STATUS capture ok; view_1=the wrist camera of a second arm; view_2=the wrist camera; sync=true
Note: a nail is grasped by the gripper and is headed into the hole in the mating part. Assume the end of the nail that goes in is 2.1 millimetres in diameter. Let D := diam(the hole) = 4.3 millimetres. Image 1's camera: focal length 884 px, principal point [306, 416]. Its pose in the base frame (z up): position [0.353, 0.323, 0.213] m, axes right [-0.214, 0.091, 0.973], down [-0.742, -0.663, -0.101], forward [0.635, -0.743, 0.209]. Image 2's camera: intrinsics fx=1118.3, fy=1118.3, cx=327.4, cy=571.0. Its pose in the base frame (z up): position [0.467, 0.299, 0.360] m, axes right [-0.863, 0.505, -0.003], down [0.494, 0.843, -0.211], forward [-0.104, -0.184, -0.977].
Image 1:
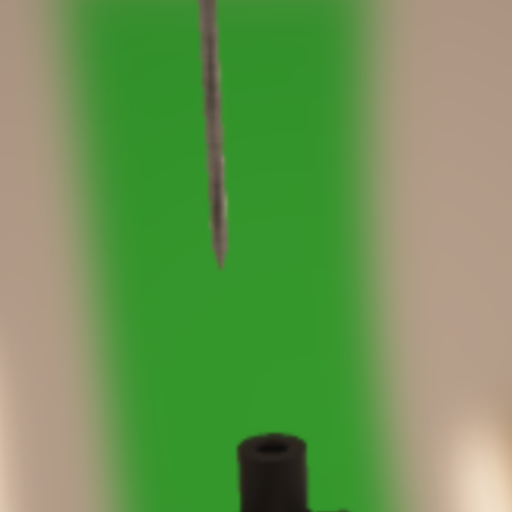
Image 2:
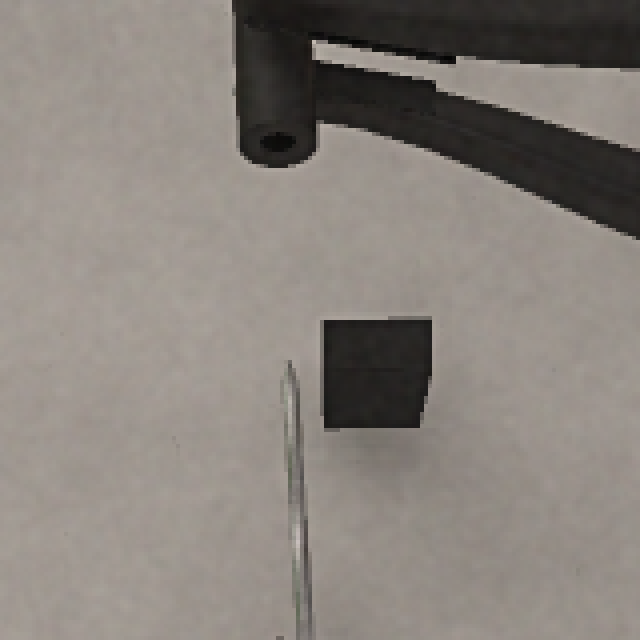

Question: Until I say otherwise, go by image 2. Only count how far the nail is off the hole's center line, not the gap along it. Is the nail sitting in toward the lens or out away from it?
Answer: out
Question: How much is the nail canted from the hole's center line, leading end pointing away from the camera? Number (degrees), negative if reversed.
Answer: 0
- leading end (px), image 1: [221, 269]
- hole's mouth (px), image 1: [272, 446]
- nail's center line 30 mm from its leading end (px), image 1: [208, 19]
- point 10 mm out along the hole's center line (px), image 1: [269, 381]
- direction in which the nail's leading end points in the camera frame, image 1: [0.02, 0.93, 0.38]
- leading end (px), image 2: [288, 359]
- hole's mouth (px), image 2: [278, 145]
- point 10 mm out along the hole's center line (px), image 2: [281, 217]
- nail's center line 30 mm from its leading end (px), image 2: [302, 594]
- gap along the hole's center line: 26 mm
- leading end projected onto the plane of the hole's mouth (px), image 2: [279, 171]
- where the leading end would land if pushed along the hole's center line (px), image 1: [230, 451]
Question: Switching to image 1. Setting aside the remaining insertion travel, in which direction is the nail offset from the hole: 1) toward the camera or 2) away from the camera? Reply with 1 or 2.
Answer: 1
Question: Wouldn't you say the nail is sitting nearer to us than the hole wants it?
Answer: Yes
